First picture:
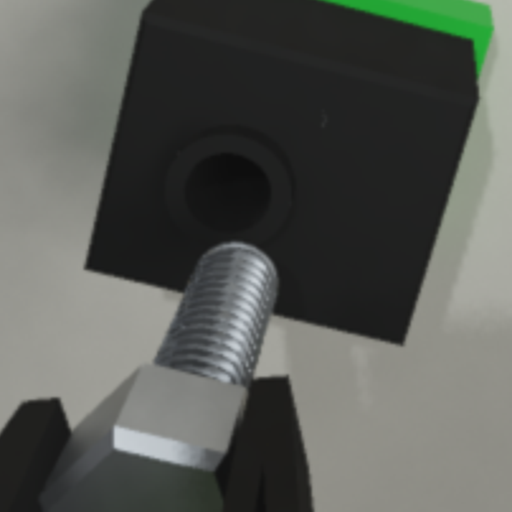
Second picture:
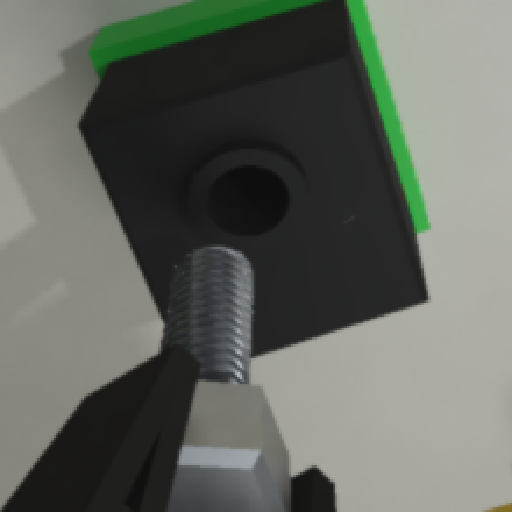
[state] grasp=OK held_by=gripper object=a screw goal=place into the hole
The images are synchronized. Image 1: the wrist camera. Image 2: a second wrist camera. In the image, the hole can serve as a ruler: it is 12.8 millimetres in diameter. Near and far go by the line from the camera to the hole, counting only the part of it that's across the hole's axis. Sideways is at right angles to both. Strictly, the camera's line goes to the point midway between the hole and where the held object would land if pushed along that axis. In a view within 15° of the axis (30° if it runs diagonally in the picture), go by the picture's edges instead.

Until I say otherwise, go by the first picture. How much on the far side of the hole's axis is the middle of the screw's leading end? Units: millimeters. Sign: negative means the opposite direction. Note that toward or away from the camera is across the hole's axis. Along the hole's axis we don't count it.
5.9

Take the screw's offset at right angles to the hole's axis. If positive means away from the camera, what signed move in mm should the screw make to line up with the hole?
-5.9 mm

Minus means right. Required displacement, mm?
5.3 mm

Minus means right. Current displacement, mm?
-5.3 mm

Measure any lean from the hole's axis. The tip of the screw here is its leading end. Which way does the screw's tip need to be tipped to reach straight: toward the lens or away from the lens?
Toward the lens, by 2°.

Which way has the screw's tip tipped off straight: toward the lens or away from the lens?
Away from the lens, by 2°.
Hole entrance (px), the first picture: [228, 193]
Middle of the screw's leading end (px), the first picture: [236, 279]
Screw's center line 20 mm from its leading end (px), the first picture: [202, 375]
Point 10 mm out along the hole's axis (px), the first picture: [212, 230]
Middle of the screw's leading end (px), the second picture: [212, 278]
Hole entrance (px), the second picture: [248, 201]
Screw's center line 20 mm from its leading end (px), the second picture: [203, 374]
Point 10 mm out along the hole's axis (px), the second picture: [244, 238]
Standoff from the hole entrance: 10.1 mm
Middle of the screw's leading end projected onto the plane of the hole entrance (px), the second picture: [218, 238]
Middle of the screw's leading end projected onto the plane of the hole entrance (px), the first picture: [250, 238]
